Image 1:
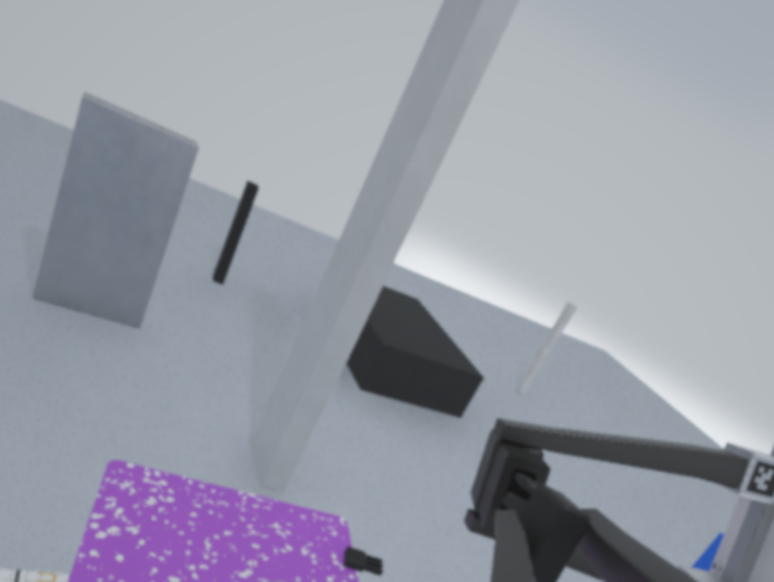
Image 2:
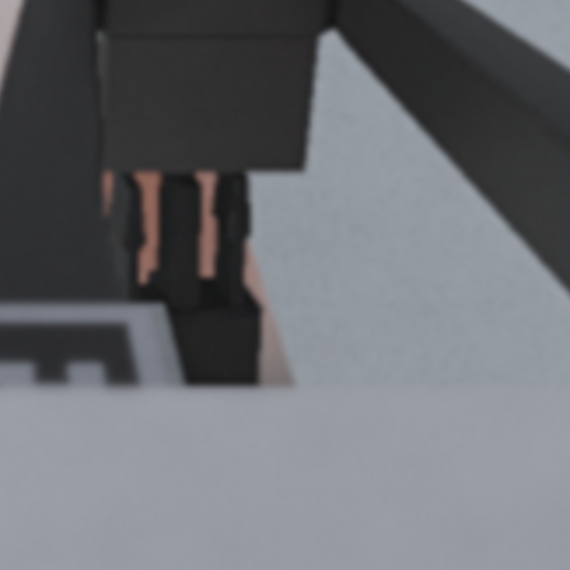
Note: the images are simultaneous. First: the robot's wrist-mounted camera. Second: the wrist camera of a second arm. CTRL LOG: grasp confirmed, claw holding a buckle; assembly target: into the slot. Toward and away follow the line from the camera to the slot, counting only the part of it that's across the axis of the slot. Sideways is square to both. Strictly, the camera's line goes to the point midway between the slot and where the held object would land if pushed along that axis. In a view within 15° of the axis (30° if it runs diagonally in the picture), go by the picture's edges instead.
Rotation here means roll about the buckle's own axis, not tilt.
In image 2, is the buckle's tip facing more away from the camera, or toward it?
Toward
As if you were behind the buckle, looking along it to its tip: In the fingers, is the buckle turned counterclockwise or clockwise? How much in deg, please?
Clockwise, 29 degrees
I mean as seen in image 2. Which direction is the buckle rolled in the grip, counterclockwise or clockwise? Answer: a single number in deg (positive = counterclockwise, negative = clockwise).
29
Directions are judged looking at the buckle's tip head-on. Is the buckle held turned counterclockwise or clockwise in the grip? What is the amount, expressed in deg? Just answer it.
Counterclockwise, 29 degrees
